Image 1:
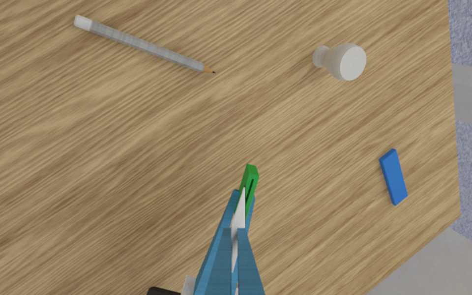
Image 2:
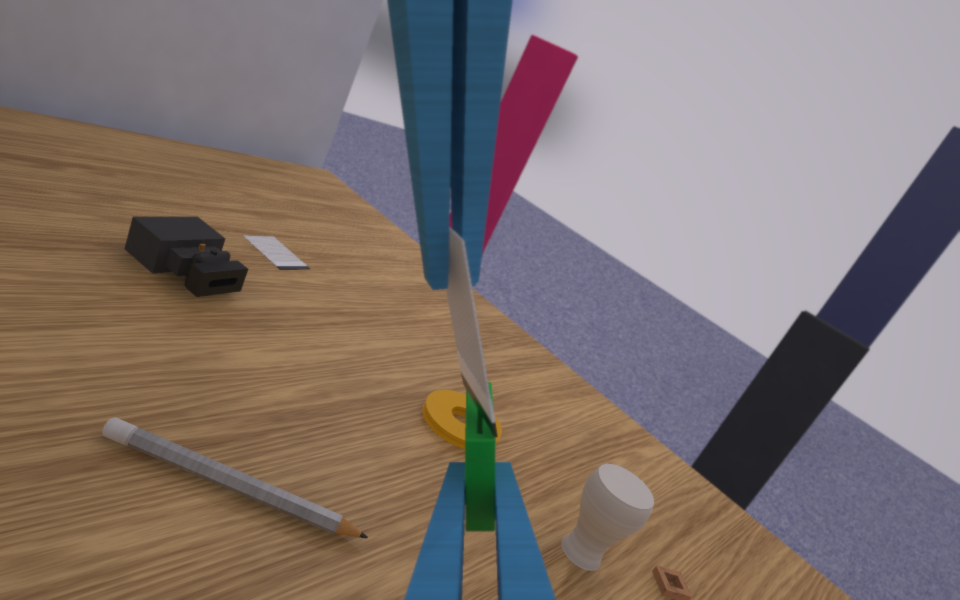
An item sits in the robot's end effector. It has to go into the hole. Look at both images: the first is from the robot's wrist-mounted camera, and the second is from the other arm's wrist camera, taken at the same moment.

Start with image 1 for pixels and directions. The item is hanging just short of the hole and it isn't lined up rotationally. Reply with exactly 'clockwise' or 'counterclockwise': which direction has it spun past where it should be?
counterclockwise
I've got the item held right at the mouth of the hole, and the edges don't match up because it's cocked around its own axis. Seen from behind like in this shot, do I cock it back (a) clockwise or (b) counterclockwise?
a
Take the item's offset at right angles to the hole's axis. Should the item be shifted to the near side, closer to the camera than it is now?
Yes
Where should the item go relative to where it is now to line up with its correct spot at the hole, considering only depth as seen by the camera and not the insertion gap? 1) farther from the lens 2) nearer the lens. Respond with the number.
2
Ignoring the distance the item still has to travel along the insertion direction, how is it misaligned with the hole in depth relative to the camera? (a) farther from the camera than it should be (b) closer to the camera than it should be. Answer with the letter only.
a
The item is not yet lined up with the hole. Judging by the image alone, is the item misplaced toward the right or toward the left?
Toward the left
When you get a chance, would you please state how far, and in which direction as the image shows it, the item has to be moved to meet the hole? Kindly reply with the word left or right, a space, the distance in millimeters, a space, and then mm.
right 1.4 mm
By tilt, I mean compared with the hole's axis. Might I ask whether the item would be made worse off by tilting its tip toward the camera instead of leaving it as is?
Yes
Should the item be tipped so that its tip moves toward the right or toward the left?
Its tip should move toward the left.
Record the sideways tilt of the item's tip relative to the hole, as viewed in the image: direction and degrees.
Right, 10.9°
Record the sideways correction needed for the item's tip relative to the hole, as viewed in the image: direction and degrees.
Left, 10.9°
